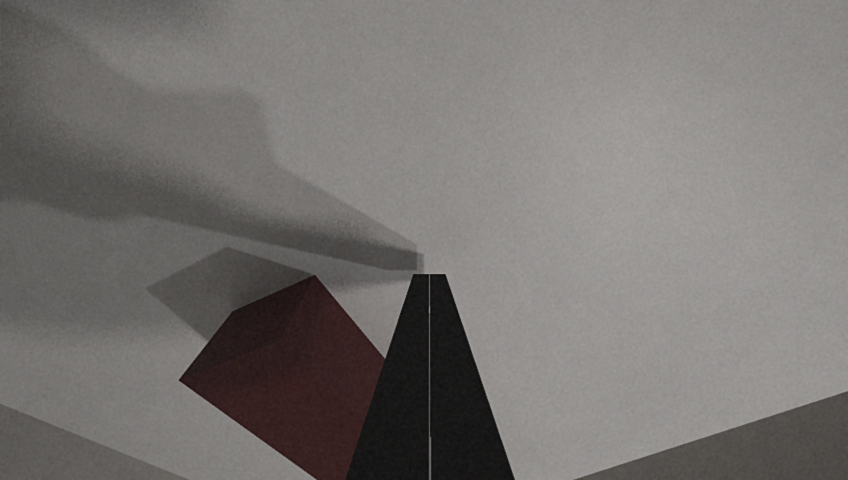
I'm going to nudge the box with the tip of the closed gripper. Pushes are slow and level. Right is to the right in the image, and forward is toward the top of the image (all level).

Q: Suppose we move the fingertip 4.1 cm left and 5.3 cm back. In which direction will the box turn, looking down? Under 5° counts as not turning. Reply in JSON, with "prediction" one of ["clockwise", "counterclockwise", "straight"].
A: {"prediction": "straight"}

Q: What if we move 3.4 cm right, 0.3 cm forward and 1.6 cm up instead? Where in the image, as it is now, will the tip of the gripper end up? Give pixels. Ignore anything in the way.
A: [529, 309]

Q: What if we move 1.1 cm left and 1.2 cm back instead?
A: [401, 307]

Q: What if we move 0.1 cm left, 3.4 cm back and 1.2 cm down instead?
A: [426, 325]
